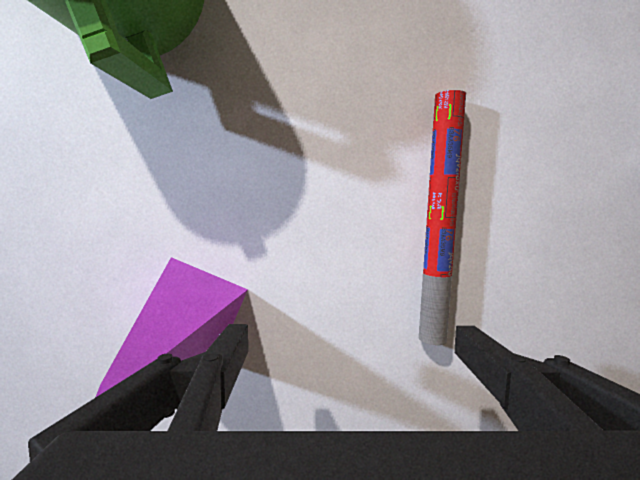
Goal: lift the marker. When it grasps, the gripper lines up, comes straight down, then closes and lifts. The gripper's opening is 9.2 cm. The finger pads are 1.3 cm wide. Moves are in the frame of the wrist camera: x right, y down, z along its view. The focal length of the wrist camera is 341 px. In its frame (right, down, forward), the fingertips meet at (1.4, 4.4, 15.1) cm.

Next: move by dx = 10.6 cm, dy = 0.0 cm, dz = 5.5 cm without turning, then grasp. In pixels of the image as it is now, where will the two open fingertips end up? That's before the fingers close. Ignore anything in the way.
(443, 312) and (593, 313)

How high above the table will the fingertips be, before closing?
0.5 cm

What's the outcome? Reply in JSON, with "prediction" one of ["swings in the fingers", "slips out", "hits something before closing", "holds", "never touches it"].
{"prediction": "hits something before closing"}
